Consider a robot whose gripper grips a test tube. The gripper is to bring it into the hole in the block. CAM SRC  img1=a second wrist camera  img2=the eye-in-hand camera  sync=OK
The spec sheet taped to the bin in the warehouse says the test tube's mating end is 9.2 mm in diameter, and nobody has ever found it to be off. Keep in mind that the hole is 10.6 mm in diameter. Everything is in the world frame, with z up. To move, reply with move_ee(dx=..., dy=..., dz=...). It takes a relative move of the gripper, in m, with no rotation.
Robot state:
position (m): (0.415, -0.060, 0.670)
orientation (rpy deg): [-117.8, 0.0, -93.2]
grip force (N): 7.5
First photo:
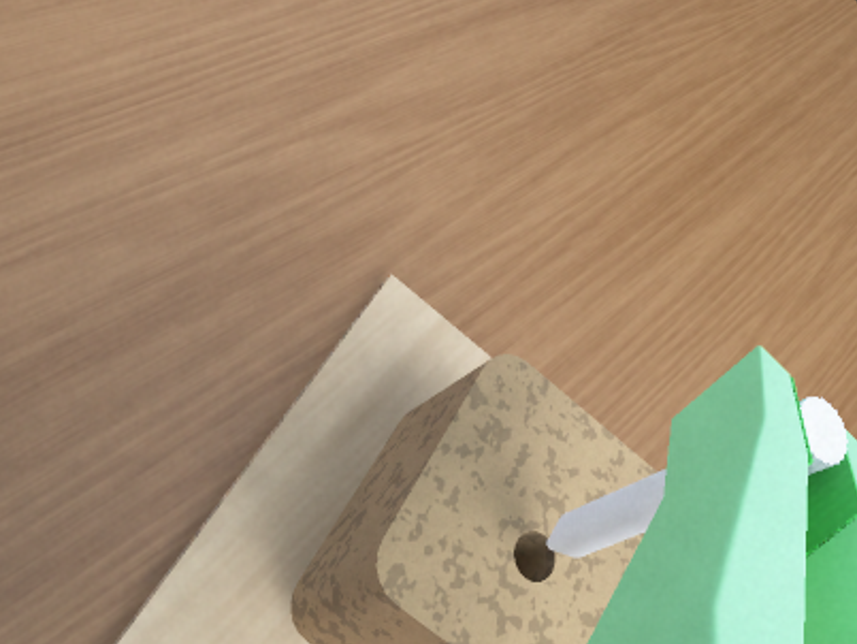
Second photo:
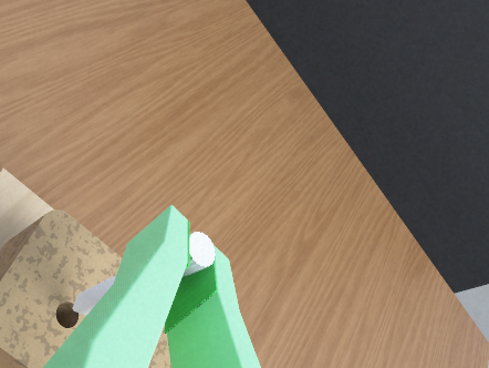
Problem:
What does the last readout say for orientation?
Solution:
[-117.8, 0.0, -93.2]
